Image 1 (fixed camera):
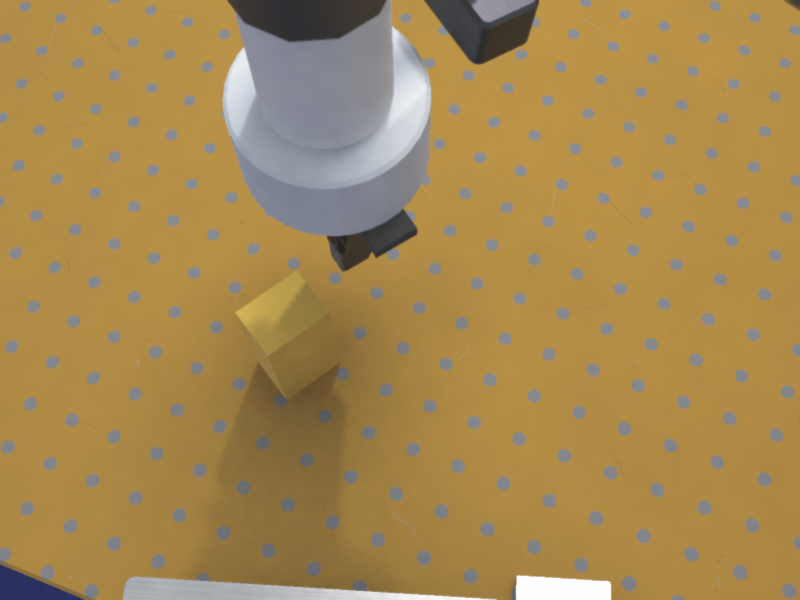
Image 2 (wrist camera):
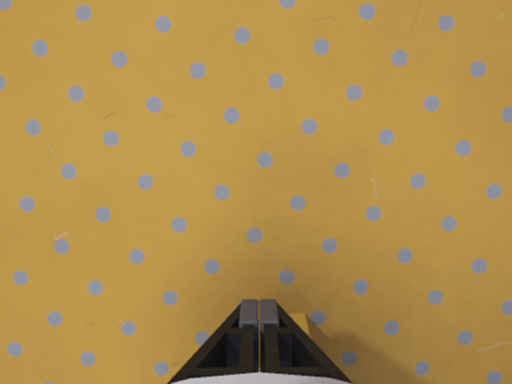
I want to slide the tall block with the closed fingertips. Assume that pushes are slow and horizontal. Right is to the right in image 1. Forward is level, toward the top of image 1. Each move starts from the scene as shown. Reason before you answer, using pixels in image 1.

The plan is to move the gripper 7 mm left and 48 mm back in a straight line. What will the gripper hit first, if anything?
Path of the gripper's tip: [350, 255] to [334, 348]
Height above the table: 74 mm to 74 mm
After 27 mm, a finger hits the tall block at [329, 313].
Answer: The tall block

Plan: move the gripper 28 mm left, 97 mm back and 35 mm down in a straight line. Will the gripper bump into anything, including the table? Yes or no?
Path of the gripper's tip: [350, 255] to [295, 464]
Height above the table: 74 mm to 39 mm
After 25 mm, a finger hits the tall block at [327, 311].
Answer: Yes
